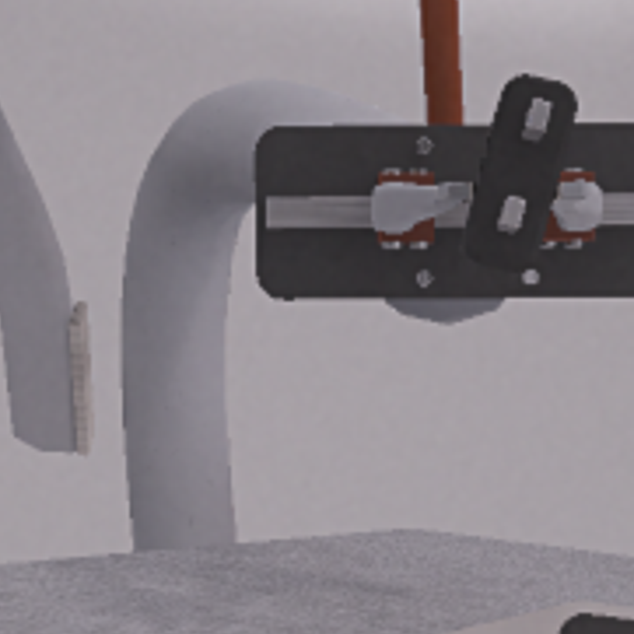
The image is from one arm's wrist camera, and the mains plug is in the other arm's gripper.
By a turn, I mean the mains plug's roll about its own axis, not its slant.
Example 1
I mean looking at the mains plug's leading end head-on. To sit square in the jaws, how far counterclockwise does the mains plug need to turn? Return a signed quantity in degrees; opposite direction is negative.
15
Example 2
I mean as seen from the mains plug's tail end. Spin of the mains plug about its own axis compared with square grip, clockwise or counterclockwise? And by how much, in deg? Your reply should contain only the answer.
counterclockwise, 15 degrees
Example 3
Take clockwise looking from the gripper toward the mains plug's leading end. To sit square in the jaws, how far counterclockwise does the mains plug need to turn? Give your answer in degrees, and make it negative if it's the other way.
-15
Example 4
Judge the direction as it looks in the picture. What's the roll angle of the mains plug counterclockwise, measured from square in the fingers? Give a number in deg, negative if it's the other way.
-15
